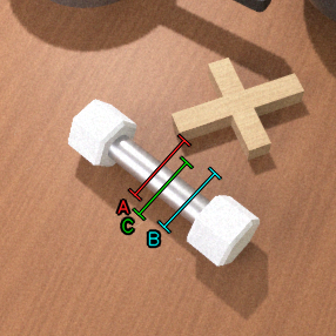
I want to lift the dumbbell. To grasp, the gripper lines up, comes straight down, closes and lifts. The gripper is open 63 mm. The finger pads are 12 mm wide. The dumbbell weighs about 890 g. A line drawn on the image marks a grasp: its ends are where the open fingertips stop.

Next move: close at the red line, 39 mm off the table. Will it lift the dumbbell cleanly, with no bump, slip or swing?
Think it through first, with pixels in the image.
Open fingertips: [135, 194] and [184, 140]
Way in: clear.
Between the pads: nothing. They close 4 mm short of it.
Answer: No.
